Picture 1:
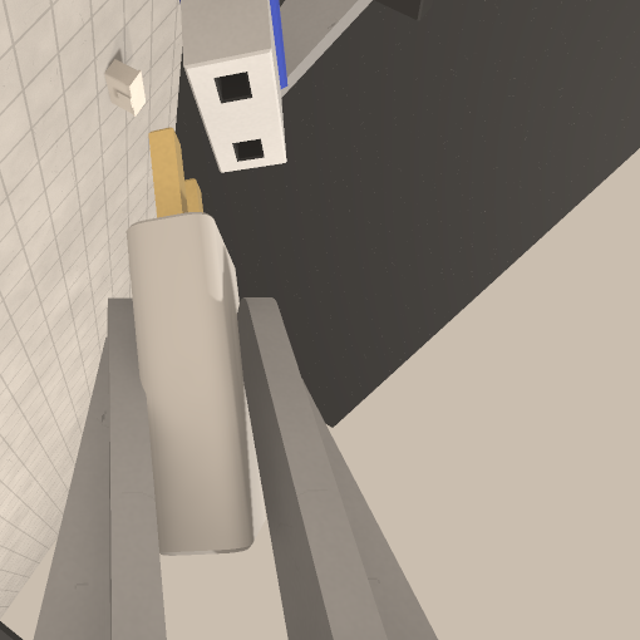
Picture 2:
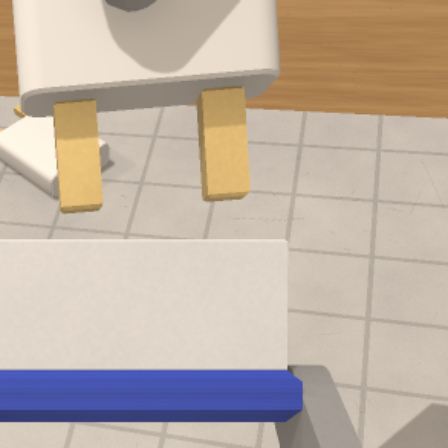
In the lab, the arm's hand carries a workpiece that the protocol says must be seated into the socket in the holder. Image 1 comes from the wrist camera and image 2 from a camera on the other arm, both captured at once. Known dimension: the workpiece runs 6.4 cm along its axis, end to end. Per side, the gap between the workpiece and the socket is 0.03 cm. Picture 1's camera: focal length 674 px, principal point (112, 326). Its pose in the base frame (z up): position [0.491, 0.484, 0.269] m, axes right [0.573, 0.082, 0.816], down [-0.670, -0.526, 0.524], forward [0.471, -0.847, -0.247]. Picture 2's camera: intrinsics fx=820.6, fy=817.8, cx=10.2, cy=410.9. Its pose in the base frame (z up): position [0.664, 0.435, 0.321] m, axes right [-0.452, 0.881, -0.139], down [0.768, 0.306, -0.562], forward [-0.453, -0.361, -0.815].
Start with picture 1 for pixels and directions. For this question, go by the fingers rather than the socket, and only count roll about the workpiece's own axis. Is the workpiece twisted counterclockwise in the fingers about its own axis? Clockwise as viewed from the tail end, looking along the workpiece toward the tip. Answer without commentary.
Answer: Yes

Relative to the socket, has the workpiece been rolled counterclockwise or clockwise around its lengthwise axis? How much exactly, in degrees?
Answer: 1° clockwise

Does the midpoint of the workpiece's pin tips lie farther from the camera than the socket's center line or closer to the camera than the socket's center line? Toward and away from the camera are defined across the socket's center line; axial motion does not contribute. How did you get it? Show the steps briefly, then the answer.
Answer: Picture 1: tip at (177, 162), socket at (241, 121)
Picture 2: tip at (153, 204), socket at (134, 247)
Let g be the gap along the axis, d the offset away from picture 1's camera, and s the offset to the right in picture 1
s ≈ -11.8 mm
In picture 1 it looks 5.5 mm out along the axis: 0.86 g + 0.51 d + 0.03 s = 5.5
In picture 2 it looks 2.9 mm across the axis (right is positive): -1.0 d + 0.01 s = 2.9
Solving: g = 8.6 mm, d = -3.0 mm
Answer: Closer

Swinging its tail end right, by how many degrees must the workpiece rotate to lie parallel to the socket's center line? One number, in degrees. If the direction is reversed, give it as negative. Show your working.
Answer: Tip at (177, 162)
50 mm back along its center line: (208, 447)
If it were straight, that would be at (188, 448)
The difference has a component of 19.0 px right
At about 6.24 px/mm, that's 19.0 / 6.24 = 3.0 mm
Its tail end leans asin(3.0 / 50) = 3° that way, so its tip points left
Answer: -3

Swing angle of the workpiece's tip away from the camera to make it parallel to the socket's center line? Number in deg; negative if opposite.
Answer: 4

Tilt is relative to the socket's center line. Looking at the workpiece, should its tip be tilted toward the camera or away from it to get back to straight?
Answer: away
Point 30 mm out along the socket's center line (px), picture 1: (252, 278)
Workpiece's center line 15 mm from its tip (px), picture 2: (147, 104)
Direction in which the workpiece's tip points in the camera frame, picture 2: [0.08, 0.99, 0.07]
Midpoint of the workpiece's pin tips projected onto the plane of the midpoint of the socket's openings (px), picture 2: (153, 261)
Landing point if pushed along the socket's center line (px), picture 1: (175, 119)

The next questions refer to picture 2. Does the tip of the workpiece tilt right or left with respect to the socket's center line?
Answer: Right

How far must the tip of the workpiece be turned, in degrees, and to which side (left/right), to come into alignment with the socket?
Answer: 4 degrees, left
